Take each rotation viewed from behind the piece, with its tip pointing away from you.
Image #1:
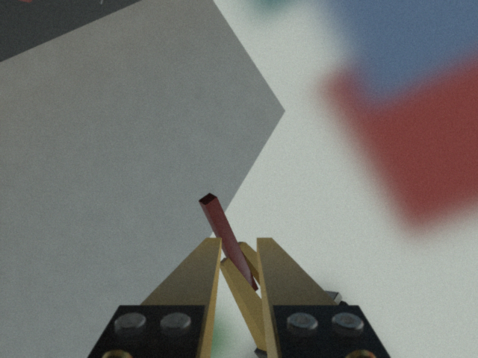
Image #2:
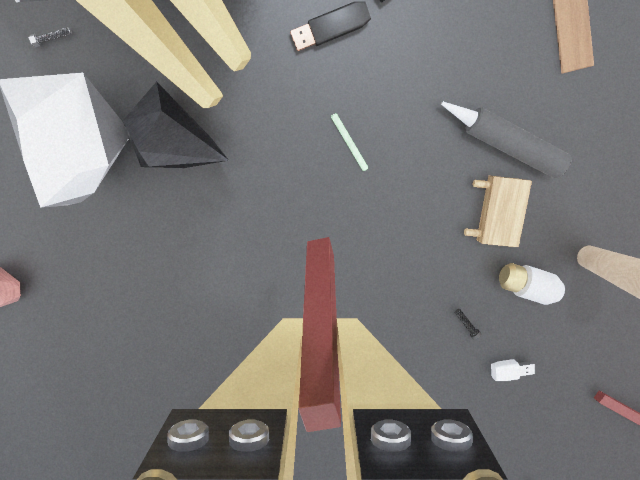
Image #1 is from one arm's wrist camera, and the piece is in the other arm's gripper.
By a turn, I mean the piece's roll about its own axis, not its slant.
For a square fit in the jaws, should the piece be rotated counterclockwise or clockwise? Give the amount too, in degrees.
13.2° clockwise
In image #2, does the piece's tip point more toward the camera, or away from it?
away
